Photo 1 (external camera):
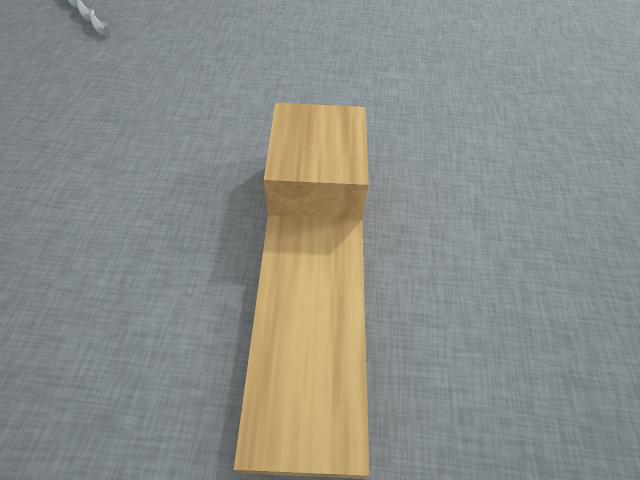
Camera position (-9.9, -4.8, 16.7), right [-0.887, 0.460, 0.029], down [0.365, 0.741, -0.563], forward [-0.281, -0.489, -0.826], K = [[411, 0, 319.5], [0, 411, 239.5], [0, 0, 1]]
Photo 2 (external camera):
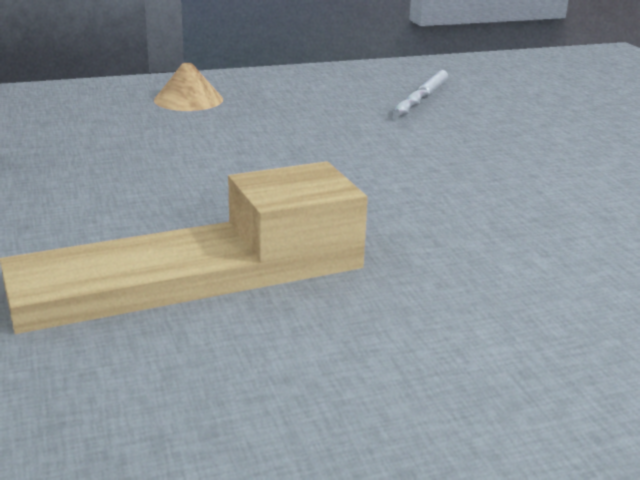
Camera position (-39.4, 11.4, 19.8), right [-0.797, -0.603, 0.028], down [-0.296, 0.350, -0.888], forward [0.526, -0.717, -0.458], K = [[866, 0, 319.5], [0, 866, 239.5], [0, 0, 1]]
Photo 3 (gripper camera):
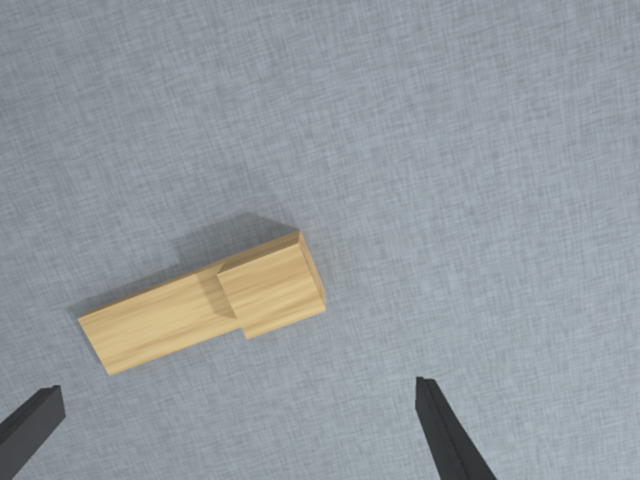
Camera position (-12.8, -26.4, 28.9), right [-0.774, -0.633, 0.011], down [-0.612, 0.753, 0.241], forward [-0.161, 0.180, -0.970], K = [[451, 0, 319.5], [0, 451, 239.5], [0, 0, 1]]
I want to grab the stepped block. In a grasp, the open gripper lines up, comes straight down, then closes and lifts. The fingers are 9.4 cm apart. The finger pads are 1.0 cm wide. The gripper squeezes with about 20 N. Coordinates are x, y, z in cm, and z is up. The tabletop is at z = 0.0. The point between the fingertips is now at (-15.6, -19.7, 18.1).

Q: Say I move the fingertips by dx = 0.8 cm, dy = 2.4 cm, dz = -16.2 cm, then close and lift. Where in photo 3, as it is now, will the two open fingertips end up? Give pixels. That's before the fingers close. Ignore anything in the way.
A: (172, 267) and (323, 264)

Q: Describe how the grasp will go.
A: It's held firmly, and lifts cleanly.

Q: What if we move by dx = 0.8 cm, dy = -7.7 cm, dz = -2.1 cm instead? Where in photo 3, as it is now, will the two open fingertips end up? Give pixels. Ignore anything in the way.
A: (227, 149) and (562, 142)

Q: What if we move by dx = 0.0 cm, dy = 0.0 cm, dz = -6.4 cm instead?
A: (149, 307) and (381, 302)
